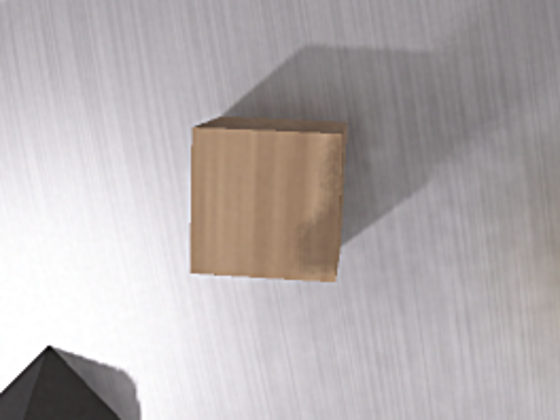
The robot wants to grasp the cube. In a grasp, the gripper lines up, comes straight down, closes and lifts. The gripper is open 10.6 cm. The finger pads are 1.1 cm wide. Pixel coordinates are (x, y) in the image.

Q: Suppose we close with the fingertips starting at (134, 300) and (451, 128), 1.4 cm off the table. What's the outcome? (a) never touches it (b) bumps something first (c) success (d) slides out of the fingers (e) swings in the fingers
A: c
